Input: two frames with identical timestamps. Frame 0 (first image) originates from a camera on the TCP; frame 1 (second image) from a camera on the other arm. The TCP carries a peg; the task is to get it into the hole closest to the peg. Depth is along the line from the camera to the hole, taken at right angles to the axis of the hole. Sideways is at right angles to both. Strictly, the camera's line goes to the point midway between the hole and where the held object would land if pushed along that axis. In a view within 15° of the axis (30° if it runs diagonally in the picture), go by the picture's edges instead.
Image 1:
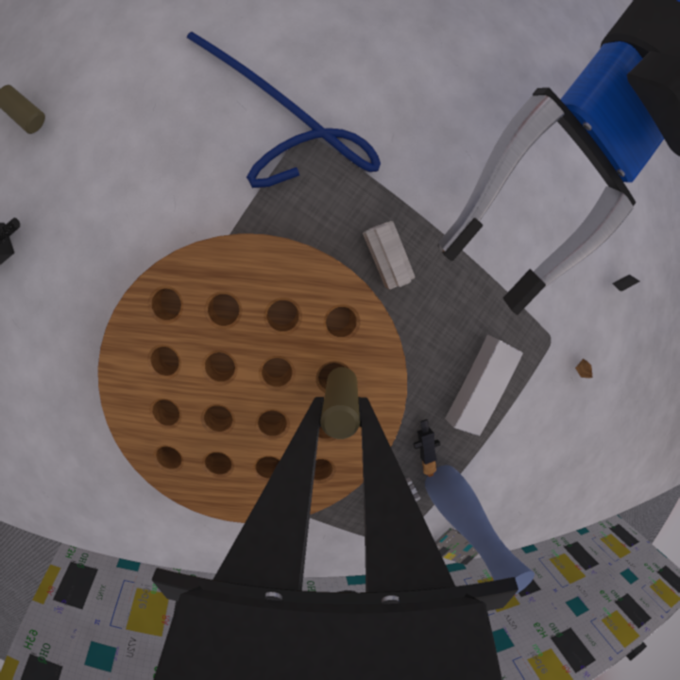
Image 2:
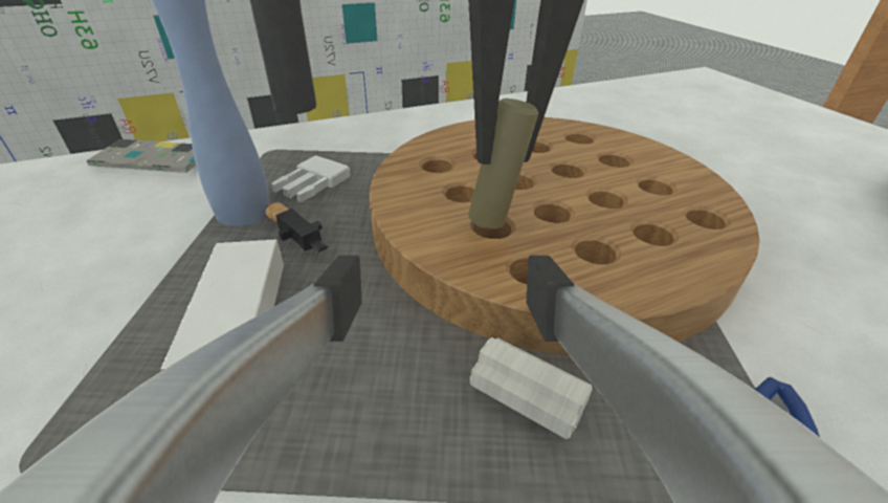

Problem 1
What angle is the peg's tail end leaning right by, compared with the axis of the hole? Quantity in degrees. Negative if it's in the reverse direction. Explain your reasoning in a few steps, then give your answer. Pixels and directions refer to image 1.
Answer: Tip at (342, 380)
50 mm back along its center line: (340, 413)
If it were straight, that would be at (360, 413)
The difference has a component of 17.5 px left
At about 1.87 px/mm, that's 17.5 / 1.87 = 9.4 mm
Its tail end leans asin(9.4 / 50) = 11° that way, so its tip points right
Final answer: -11
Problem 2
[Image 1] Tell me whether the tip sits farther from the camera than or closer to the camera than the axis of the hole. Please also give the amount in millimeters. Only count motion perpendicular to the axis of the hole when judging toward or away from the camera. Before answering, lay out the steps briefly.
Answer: Image 1: tip at (342, 380), hole at (333, 378)
Image 2: tip at (485, 221), hole at (492, 225)
Let g be the gap along the axis, d the offset away from image 1's camera, and s the offset to the right in image 1
s ≈ 4.4 mm
In image 1 it looks 3.6 mm out along the axis: 0.39 g + 0.92 d - 0.02 s = 3.6
In image 2 it looks 1.6 mm out along the axis: 0.82 g + 0.24 d - 0.51 s = 1.6
Solving: g = 4.0 mm, d = 2.3 mm
Final answer: 2.3 mm farther
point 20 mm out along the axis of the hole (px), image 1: (339, 389)
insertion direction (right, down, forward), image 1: [-0.17, -0.24, 0.96]
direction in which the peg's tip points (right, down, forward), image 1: [0.04, -0.24, 0.97]
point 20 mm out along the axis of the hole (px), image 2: (496, 193)
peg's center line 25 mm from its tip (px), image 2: (497, 178)
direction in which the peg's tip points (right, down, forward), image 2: [-0.19, 0.83, 0.52]
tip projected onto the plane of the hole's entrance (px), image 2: (485, 228)
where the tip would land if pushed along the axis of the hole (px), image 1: (341, 378)
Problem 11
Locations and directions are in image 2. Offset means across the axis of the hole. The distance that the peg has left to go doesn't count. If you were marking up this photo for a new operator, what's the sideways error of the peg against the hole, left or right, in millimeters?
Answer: Left, 4.0 mm
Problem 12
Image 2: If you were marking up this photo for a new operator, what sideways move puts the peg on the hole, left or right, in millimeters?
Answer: Right, 4.0 mm
